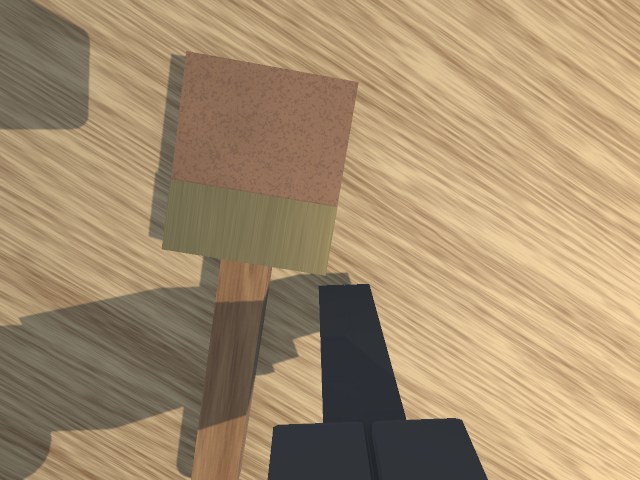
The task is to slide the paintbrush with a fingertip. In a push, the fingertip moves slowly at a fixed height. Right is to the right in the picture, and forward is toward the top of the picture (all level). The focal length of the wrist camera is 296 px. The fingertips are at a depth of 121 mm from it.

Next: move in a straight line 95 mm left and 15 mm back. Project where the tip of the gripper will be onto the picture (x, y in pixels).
[110, 337]

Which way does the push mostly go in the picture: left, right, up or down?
left

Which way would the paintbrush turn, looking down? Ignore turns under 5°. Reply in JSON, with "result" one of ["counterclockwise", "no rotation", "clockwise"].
{"result": "clockwise"}

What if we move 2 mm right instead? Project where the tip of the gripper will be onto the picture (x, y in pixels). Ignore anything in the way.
[348, 302]
